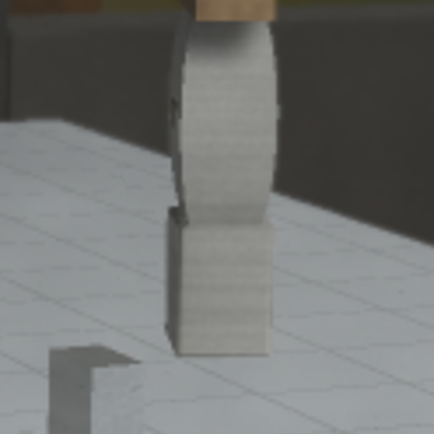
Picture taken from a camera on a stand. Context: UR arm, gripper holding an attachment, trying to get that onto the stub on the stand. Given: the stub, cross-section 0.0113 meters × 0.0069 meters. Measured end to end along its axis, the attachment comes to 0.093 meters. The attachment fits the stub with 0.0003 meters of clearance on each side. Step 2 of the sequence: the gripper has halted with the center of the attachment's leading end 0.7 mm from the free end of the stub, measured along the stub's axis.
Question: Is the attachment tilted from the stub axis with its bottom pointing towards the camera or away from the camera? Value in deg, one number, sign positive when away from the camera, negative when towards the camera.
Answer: 0
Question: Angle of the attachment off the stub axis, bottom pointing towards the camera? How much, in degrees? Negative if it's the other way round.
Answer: 0
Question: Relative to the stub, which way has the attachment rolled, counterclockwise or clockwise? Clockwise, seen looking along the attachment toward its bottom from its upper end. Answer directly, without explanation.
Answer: Clockwise
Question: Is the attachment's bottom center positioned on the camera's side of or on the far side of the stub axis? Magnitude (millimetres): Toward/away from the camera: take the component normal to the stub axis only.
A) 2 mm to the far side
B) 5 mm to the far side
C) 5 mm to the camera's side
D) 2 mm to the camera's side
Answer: B
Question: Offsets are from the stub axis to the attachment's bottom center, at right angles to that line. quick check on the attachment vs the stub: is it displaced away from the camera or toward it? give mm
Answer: away from the camera, 5 mm
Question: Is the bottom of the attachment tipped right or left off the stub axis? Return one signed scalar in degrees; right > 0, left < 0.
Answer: +1
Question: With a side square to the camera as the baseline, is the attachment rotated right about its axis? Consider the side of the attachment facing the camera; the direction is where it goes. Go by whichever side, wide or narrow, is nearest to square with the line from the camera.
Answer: Yes
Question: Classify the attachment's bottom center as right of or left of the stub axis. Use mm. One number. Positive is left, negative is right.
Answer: -14
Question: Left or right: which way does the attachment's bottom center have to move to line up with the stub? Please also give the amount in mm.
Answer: 14 mm left
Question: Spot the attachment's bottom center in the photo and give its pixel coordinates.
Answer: (217, 344)
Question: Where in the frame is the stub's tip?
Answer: (96, 356)
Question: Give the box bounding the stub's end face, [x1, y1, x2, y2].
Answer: [49, 344, 144, 367]
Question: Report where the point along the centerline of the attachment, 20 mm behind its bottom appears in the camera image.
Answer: (220, 180)
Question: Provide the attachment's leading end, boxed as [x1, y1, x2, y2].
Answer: [164, 331, 272, 358]
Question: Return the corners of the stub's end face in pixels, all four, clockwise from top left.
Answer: (49, 348), (101, 344), (144, 363), (92, 367)
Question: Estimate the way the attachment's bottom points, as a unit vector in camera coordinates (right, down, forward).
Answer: [0.00, 0.98, 0.22]
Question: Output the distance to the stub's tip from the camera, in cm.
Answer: 40.6 cm
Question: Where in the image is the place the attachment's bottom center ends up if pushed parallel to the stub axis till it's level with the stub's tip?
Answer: (217, 350)
